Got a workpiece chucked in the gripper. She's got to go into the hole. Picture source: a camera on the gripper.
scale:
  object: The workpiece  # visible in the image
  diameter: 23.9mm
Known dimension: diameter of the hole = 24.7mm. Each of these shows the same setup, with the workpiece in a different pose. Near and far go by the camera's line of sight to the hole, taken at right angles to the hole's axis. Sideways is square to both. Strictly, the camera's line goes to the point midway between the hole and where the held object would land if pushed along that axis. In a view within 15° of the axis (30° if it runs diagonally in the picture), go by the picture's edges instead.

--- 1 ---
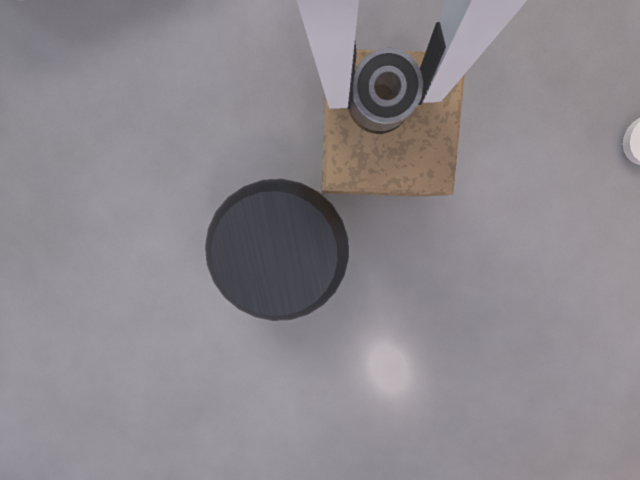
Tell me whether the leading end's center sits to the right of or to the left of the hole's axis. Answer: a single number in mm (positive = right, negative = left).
0.0
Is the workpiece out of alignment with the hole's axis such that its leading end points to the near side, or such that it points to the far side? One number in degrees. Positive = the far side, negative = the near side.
0
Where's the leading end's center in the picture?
[381, 97]
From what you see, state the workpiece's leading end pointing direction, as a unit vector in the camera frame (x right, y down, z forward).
[0.00, -0.13, 0.99]

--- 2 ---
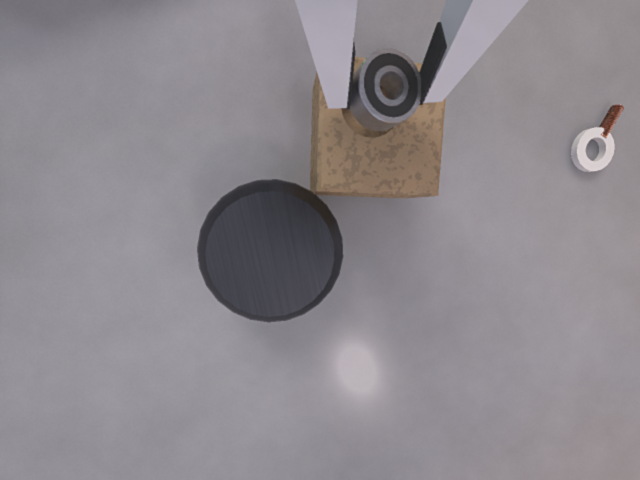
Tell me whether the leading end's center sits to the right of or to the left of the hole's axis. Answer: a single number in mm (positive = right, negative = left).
-0.3
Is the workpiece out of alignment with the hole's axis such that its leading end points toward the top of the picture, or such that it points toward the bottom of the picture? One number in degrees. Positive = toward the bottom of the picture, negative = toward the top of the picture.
1
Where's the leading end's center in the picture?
[377, 97]
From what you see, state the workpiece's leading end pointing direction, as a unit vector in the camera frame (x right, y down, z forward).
[-0.27, -0.09, 0.96]

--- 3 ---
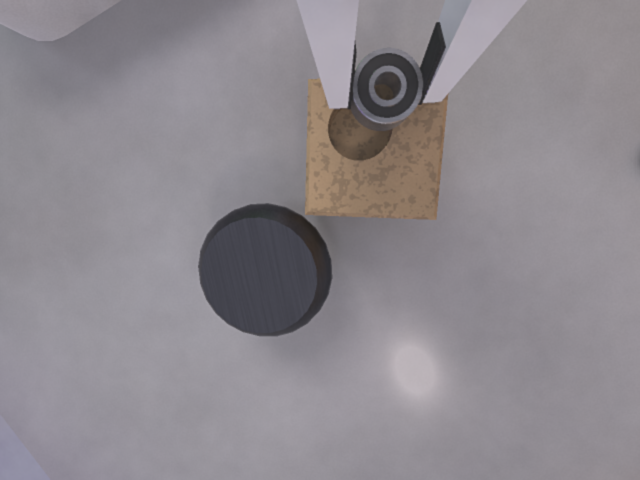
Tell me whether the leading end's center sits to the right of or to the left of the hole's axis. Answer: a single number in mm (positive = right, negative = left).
5.2
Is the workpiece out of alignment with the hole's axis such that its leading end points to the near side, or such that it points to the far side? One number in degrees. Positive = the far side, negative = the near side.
-2
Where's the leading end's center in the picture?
[381, 97]
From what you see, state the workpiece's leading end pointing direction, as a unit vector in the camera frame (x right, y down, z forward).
[0.00, -0.13, 0.99]

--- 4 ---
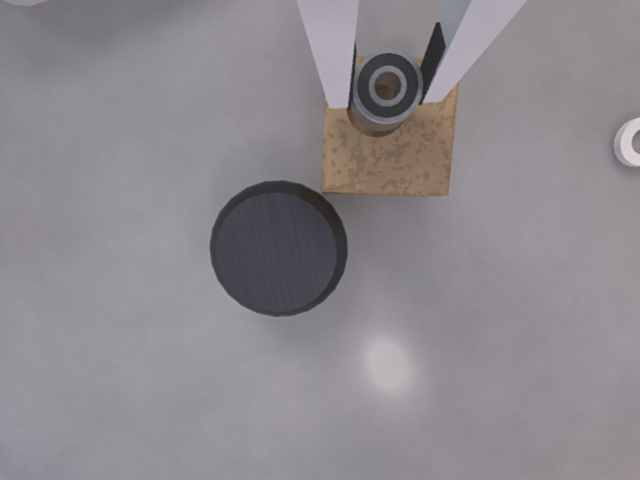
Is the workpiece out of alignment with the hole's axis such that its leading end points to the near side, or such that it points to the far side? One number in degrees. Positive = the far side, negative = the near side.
0
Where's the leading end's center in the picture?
[381, 97]
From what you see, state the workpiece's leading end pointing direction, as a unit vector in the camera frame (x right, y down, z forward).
[0.00, -0.13, 0.99]
